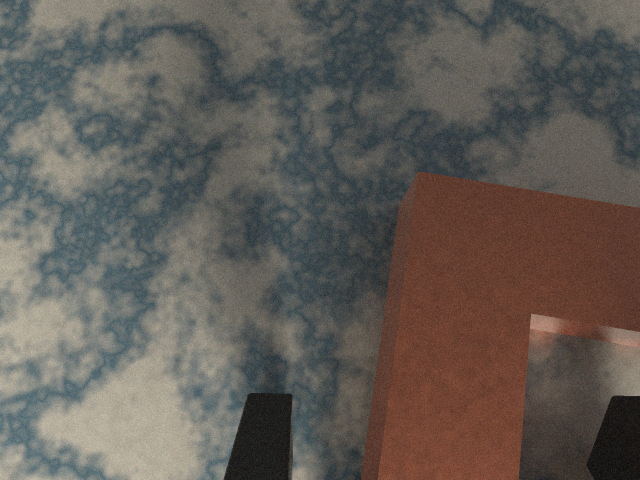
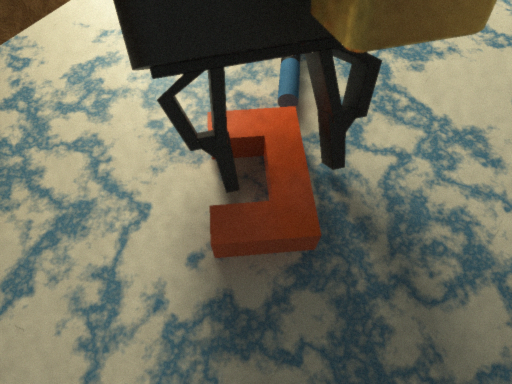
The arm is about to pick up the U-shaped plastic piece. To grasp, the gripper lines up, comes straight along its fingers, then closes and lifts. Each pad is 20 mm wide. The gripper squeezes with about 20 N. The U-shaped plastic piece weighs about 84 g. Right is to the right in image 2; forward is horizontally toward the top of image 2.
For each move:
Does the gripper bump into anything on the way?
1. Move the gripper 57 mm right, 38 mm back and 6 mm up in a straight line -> Yes
